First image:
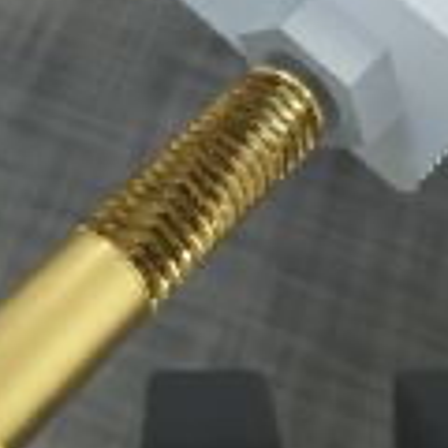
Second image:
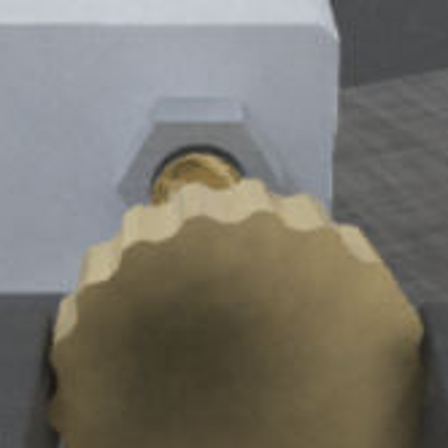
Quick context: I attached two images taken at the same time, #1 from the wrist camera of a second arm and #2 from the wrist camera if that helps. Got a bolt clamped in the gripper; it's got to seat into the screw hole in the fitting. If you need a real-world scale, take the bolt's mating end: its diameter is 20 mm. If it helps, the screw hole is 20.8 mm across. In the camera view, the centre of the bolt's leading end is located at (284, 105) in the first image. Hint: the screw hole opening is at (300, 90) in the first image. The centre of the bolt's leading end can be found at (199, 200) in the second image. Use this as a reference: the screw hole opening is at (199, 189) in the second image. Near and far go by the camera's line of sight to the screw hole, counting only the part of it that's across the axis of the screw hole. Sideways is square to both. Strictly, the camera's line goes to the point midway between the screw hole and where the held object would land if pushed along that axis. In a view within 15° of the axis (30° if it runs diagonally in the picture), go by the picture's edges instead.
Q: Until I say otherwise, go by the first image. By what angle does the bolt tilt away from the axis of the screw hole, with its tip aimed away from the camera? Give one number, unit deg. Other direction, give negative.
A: 14
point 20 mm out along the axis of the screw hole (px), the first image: (233, 154)
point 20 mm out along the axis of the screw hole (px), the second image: (199, 236)
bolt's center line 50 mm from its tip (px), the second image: (214, 269)
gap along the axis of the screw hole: 4.8 mm
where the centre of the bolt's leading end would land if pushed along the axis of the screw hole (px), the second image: (199, 189)
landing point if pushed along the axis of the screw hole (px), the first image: (300, 90)
